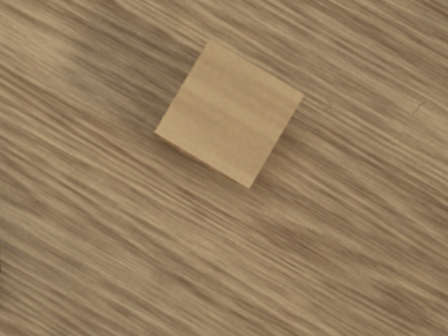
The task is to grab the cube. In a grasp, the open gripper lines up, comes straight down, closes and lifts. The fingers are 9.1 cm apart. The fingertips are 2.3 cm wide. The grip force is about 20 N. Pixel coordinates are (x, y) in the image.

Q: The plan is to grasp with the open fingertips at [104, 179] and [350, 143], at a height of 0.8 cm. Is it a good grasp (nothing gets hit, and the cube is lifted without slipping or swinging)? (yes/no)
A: no
